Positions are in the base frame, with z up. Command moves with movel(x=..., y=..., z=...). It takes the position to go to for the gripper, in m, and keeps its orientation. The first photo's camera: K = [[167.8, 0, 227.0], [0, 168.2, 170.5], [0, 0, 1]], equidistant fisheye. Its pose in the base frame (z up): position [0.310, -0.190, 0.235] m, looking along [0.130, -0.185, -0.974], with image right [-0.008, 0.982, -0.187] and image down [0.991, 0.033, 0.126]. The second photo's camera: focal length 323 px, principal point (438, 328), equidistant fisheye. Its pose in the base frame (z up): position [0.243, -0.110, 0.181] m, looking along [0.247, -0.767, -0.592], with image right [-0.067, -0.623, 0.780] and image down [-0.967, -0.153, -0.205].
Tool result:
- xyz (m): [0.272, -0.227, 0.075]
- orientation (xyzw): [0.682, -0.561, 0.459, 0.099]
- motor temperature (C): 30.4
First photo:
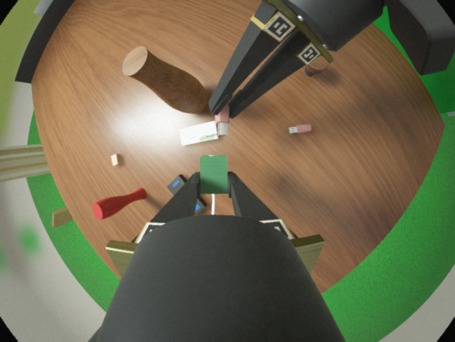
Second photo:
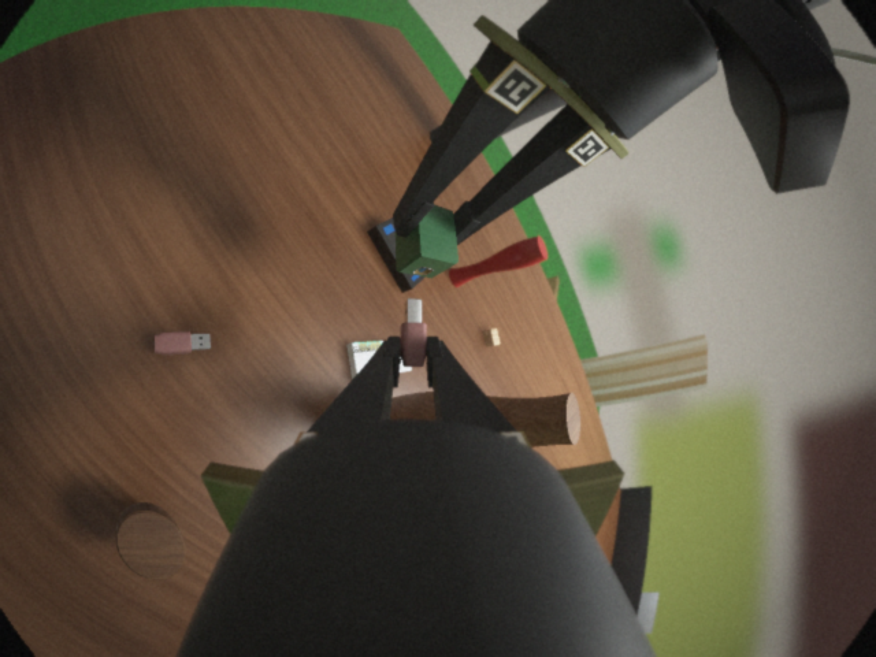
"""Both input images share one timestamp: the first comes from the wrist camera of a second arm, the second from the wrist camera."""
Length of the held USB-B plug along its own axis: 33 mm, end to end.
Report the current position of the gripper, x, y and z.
[0.272, -0.227, 0.075]
